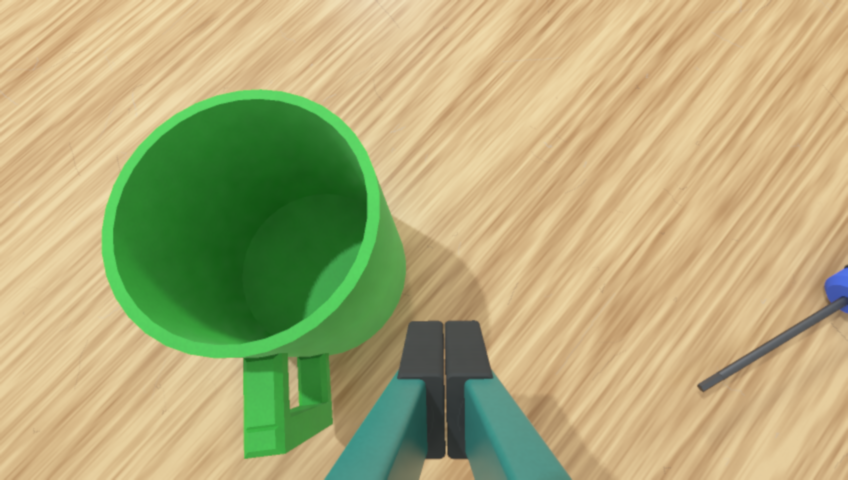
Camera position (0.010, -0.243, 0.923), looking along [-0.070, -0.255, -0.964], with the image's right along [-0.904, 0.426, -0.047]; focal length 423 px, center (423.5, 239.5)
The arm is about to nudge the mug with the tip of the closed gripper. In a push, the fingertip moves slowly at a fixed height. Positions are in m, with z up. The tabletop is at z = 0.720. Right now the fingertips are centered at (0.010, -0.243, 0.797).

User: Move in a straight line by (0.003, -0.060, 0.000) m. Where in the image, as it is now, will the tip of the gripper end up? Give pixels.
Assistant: (354, 184)

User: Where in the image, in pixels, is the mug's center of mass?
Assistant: (297, 266)

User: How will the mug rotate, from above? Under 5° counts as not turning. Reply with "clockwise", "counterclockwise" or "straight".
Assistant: counterclockwise

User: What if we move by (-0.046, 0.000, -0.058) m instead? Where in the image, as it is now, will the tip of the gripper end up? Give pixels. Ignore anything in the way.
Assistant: (540, 306)

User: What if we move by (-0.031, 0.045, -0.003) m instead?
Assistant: (618, 458)

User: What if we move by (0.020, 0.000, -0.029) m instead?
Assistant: (392, 378)

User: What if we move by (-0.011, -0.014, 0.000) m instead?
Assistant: (458, 293)

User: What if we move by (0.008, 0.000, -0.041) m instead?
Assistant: (425, 362)

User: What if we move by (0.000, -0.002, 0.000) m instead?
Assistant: (442, 347)
